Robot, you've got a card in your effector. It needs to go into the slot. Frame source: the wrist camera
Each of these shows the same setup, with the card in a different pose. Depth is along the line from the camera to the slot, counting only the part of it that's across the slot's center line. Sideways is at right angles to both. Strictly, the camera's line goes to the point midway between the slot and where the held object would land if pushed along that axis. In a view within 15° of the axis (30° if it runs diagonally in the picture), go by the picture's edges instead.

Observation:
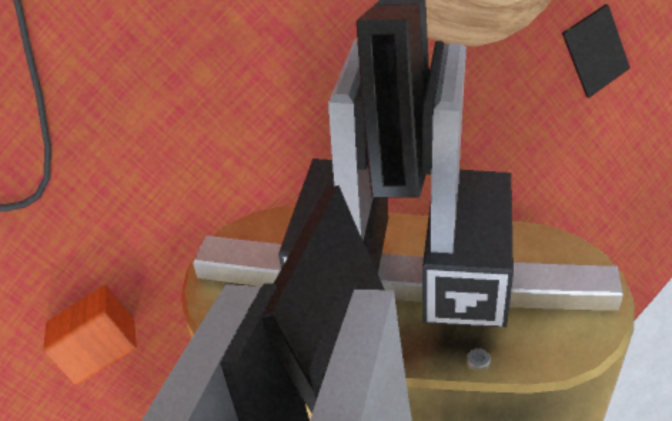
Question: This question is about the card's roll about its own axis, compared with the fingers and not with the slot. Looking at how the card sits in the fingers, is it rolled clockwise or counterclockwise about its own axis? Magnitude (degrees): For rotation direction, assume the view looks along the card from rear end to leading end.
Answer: 16° counterclockwise

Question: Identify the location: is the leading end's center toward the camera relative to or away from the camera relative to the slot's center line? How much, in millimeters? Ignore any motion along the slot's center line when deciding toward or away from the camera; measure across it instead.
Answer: 16.1 mm away

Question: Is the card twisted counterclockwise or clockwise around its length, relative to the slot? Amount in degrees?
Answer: 16° counterclockwise

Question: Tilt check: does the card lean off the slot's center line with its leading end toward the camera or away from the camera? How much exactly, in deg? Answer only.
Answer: 0°
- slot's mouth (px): (387, 113)

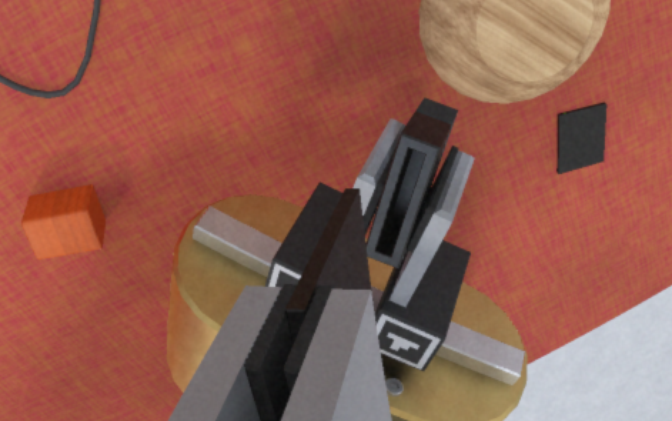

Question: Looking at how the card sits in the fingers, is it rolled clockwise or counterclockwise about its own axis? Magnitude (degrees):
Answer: 0°

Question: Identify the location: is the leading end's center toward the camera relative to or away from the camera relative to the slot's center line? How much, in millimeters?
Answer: 9.9 mm toward

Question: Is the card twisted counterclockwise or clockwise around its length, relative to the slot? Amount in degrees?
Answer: 21° counterclockwise

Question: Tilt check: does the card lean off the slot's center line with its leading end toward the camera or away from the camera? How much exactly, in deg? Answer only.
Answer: 5° away
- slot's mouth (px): (398, 205)

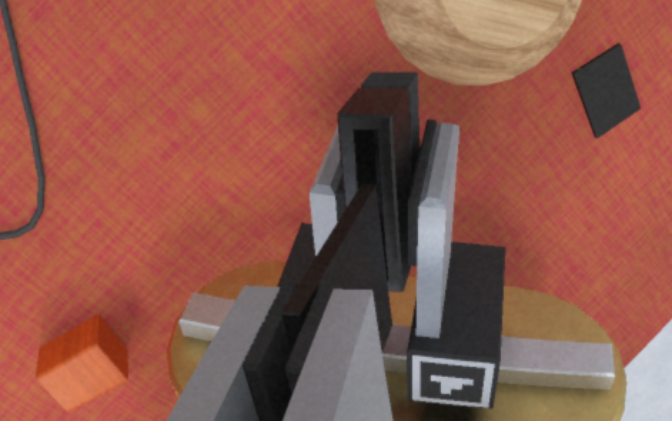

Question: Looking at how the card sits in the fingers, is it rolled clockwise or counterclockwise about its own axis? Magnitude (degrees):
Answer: 0°

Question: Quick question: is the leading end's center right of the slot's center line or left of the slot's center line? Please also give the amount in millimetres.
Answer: 3.9 mm right

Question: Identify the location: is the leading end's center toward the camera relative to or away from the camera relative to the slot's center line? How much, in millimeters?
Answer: 3.7 mm away

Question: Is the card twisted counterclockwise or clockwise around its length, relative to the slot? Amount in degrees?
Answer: 2° counterclockwise
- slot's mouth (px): (370, 209)

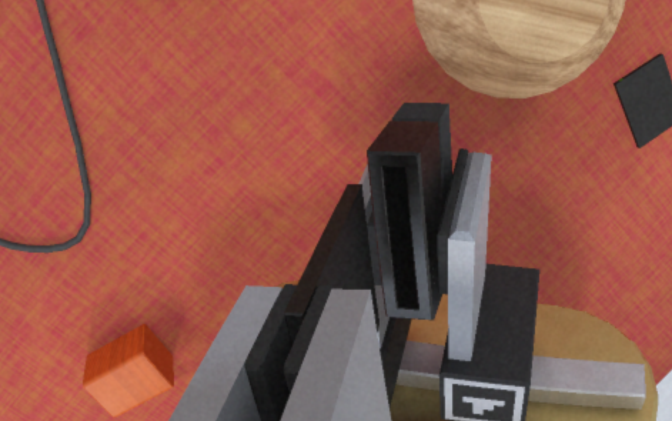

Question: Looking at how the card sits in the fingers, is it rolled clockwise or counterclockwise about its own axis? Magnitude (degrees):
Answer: 0°

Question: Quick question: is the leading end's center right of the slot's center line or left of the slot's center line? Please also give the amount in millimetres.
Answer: 3.9 mm left

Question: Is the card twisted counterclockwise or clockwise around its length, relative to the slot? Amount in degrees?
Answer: 0°

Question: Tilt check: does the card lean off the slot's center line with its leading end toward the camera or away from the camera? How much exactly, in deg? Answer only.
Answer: 3° away
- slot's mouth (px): (400, 242)

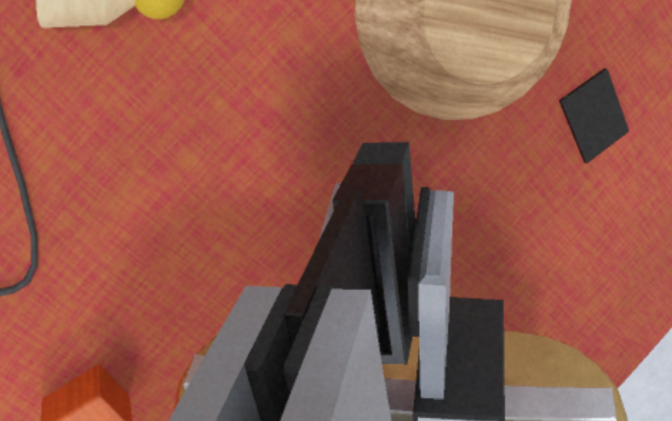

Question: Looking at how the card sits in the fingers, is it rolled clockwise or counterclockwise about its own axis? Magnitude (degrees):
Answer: 0°

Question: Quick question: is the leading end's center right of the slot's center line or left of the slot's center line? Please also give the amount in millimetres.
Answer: 2.5 mm left

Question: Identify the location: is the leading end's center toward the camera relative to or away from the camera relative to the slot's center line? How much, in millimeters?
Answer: 5.8 mm toward

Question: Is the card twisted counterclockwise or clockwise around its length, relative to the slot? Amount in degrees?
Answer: 0°

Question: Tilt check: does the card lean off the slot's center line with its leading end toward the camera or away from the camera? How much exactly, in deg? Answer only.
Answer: 0°
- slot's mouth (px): (370, 289)

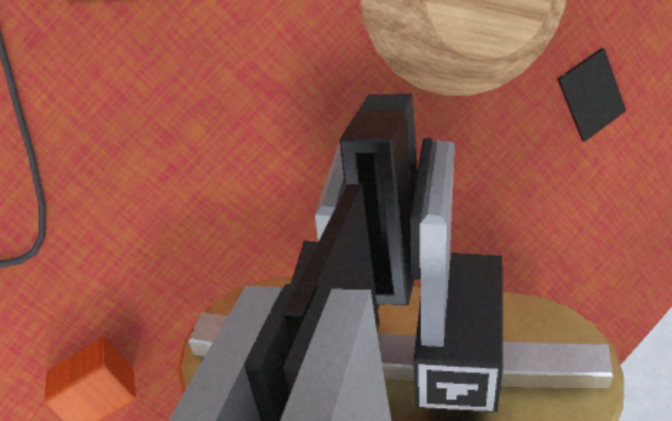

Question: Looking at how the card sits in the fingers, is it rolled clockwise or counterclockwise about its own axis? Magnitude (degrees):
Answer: 0°

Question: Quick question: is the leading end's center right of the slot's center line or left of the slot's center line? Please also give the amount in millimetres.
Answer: 0.0 mm

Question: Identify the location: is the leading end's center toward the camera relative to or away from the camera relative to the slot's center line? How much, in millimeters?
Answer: 0.0 mm

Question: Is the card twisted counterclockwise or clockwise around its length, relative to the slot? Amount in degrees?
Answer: 0°

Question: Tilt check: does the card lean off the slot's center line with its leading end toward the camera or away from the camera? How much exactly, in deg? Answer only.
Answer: 0°
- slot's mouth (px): (374, 228)

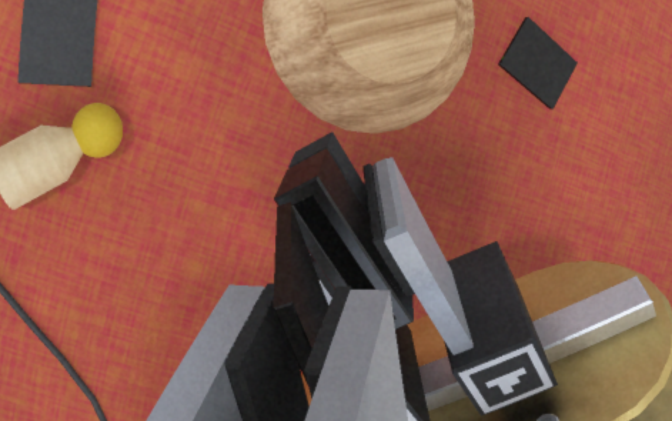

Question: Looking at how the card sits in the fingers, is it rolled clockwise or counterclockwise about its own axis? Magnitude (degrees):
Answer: 12° counterclockwise

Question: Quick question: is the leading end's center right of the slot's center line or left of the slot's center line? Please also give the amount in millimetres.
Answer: 5.0 mm left

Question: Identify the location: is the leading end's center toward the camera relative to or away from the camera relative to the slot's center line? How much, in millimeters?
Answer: 1.1 mm toward

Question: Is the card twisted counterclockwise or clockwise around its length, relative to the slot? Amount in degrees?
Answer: 14° clockwise

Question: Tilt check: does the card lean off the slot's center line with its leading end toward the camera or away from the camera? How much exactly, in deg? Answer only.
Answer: 6° away
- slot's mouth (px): (345, 264)
